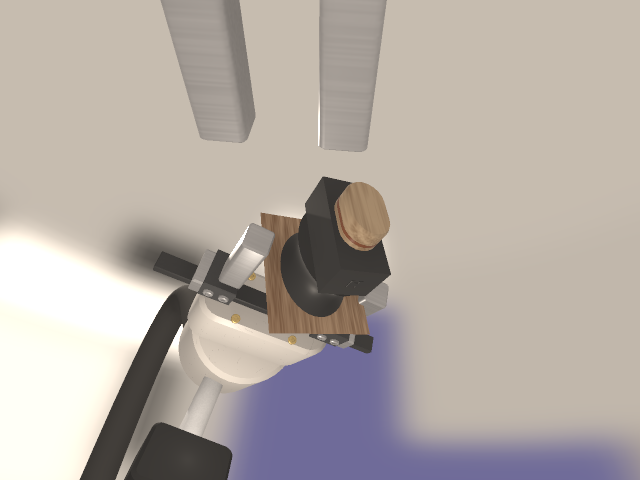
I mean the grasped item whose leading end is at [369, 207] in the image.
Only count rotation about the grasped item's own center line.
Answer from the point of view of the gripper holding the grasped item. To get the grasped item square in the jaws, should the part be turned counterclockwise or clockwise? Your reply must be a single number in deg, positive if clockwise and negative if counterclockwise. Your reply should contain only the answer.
-19
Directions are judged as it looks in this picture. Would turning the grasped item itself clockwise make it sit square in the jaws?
yes
